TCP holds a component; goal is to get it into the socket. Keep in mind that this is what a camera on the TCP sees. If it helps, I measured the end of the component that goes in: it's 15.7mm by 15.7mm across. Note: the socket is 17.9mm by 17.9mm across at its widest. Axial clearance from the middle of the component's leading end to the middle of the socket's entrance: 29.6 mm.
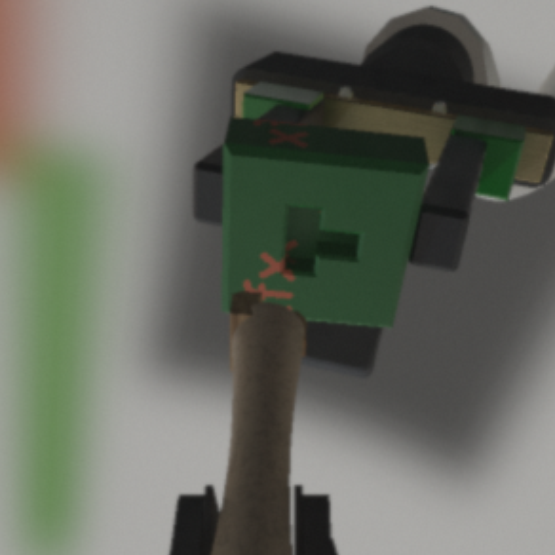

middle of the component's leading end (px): (269, 315)
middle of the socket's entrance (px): (322, 244)
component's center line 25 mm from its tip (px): (264, 397)
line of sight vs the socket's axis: 32°
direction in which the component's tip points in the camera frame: [0.01, -0.74, 0.67]
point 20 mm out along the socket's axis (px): (321, 292)
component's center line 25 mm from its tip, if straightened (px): (262, 394)
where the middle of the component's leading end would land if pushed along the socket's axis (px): (277, 241)

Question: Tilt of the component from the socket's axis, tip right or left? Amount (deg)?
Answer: 1° left

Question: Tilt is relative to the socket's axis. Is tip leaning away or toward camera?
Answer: toward

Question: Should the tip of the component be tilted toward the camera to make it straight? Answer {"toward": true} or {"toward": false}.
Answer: {"toward": false}

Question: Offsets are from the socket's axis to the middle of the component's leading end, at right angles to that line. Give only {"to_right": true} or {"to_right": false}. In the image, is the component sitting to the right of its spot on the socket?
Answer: {"to_right": false}

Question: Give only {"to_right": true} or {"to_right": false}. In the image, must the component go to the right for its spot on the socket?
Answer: {"to_right": true}
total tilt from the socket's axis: 2°
